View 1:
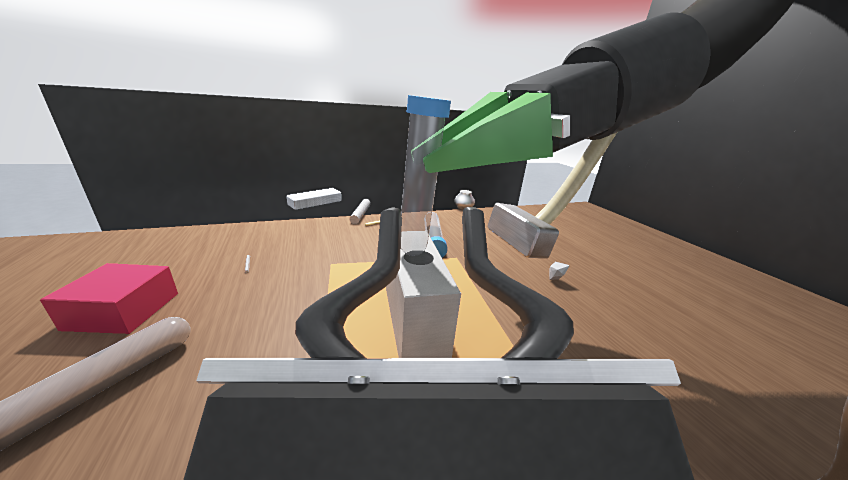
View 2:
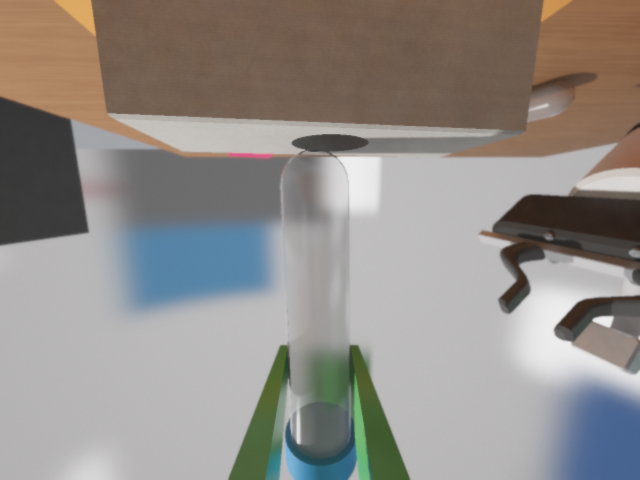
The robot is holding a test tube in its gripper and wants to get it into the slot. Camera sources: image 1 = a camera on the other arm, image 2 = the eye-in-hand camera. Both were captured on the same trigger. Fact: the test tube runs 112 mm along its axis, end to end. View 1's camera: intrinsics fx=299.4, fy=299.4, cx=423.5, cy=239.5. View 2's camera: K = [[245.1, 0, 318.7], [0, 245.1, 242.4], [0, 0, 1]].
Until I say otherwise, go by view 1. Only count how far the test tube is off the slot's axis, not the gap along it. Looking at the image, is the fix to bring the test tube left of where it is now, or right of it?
The fix is to bring it right.
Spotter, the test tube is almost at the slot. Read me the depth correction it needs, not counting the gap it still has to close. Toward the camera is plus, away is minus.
+3.1 mm
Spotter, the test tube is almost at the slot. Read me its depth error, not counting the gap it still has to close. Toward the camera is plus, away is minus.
-3.1 mm
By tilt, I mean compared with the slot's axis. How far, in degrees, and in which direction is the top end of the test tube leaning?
2.8° to the right
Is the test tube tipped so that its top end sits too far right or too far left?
right
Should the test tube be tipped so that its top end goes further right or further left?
left
